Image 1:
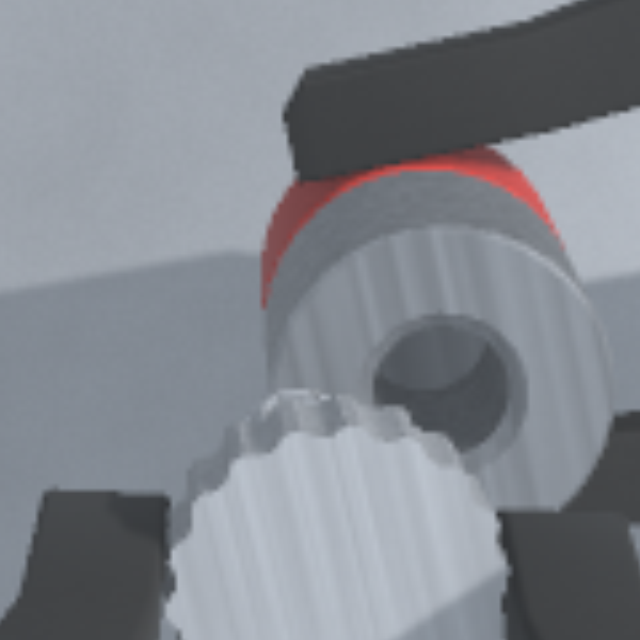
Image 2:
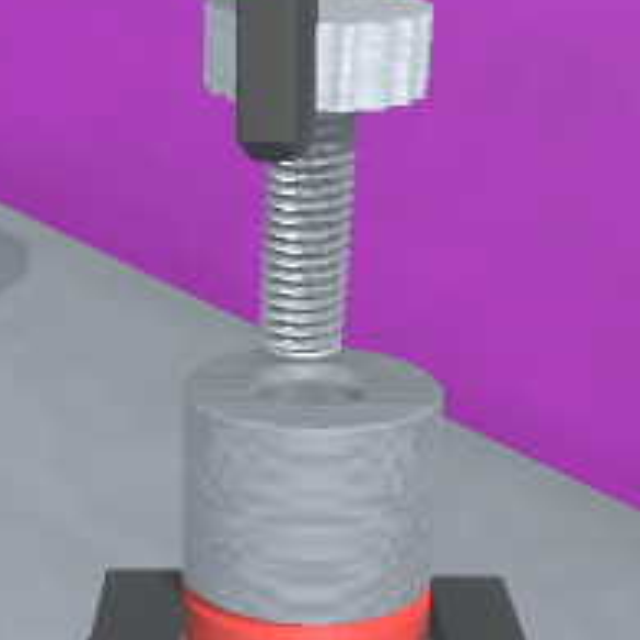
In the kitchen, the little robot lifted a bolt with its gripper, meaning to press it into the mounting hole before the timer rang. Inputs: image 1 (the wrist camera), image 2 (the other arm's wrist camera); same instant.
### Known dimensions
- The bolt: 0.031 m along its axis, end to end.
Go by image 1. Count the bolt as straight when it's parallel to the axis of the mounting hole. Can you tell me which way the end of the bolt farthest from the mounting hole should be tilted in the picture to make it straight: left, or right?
Left
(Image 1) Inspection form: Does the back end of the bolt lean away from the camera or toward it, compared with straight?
The back end leans 2° toward the camera.
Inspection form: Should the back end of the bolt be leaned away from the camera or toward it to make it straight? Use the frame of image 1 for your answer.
The back end should be leaned 2° away from the camera.
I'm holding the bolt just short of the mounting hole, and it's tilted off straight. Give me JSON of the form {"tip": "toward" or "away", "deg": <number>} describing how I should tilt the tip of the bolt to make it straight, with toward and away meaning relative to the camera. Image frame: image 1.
{"tip": "toward", "deg": 2}
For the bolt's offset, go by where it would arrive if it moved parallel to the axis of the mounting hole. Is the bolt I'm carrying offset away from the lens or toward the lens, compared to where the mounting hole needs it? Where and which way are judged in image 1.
It's offset away from the lens.
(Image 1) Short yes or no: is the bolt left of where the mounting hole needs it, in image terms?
Yes
